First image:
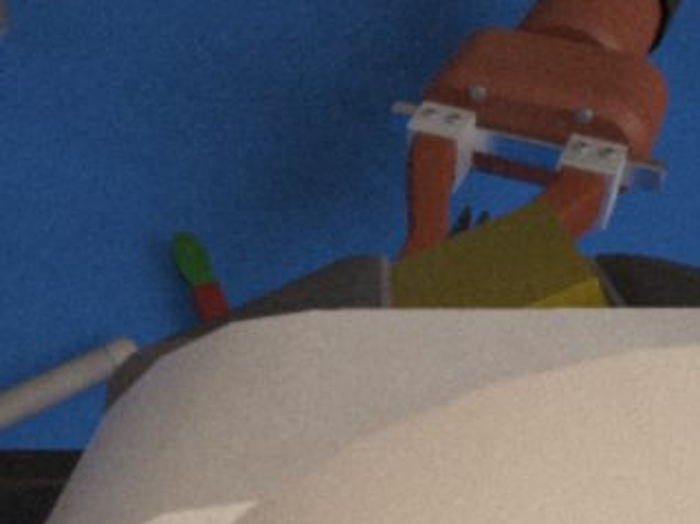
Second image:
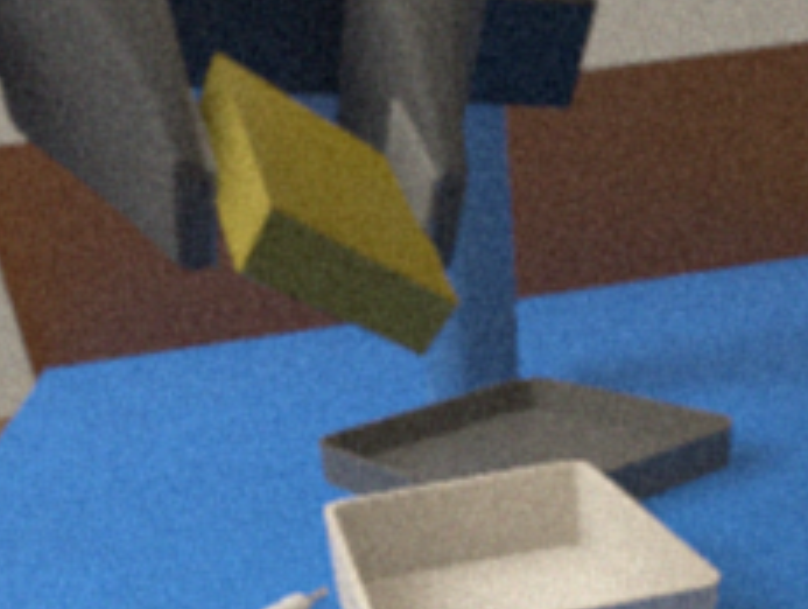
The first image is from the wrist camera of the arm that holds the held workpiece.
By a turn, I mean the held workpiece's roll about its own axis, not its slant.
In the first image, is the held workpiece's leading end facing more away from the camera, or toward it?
away
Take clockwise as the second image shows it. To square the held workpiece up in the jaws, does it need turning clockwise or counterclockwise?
counterclockwise
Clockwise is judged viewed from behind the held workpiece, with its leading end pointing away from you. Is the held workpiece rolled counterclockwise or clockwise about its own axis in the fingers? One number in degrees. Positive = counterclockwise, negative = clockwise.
25
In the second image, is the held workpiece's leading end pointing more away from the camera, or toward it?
toward
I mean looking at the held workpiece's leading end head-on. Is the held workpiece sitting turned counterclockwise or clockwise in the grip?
clockwise
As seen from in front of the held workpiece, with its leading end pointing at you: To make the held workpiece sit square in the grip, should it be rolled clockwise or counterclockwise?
counterclockwise
